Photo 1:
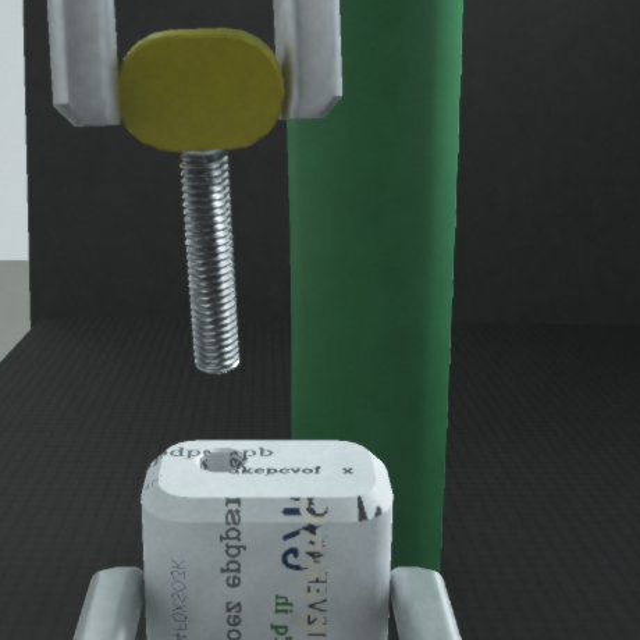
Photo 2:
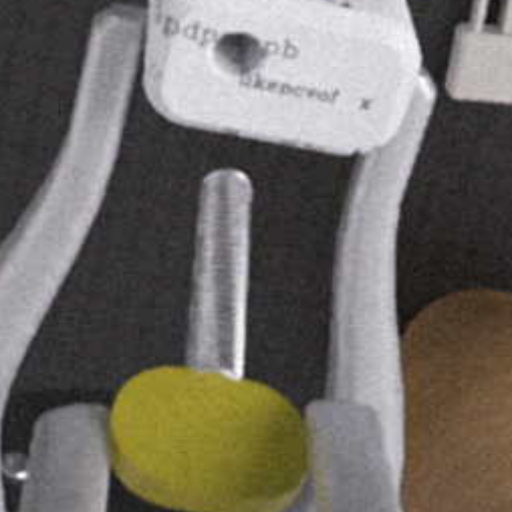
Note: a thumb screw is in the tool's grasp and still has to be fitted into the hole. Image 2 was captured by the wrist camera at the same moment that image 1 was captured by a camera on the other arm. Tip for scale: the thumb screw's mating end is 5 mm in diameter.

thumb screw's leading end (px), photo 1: (217, 363)
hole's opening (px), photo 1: (221, 459)
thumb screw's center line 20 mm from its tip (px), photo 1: (206, 192)
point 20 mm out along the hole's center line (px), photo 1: (219, 301)
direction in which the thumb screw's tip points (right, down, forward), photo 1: [0.04, 0.92, 0.39]
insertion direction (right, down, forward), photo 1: [0.00, 0.97, 0.26]
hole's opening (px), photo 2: (237, 56)
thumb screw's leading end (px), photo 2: (226, 186)
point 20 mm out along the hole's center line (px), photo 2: (242, 161)
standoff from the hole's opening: 15.1 mm
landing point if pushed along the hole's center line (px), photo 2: (223, 106)
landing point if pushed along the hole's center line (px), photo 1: (218, 486)

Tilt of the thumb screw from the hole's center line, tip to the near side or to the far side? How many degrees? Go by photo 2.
7° to the near side

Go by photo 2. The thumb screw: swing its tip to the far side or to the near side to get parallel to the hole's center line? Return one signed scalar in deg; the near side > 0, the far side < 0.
-7

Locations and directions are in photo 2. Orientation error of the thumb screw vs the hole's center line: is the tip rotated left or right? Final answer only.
right

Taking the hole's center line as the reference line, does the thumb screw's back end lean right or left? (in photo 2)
left

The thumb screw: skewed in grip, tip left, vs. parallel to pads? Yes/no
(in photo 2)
no

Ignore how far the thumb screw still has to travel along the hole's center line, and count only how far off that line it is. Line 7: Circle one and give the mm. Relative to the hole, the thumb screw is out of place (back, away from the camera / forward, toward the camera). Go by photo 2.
Back, away from the camera, 6.2 mm

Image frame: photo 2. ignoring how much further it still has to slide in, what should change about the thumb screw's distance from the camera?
make it closer

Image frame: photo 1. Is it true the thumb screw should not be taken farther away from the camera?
No

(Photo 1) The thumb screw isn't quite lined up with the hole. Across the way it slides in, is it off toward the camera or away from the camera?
toward
